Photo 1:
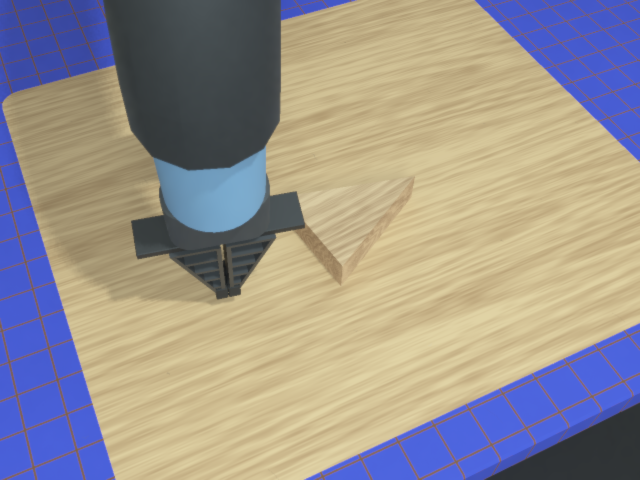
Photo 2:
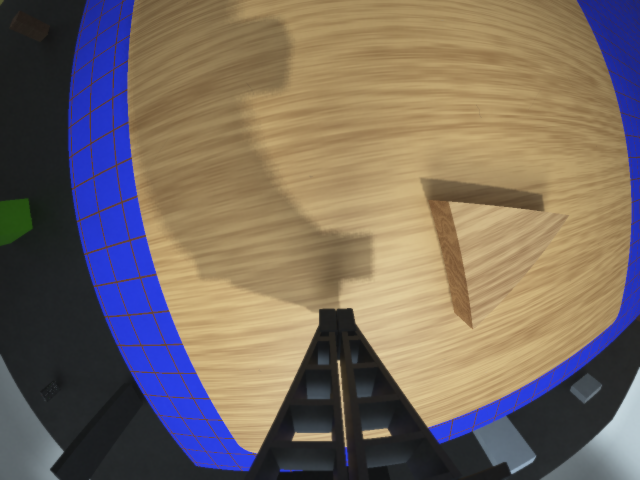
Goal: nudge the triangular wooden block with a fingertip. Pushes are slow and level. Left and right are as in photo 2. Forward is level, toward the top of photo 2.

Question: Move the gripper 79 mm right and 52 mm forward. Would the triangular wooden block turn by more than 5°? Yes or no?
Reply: Yes

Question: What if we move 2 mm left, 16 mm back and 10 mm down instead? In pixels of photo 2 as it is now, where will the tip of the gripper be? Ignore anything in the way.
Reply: [329, 340]

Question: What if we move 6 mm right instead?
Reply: [347, 323]

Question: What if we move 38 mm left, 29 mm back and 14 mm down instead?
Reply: [270, 354]
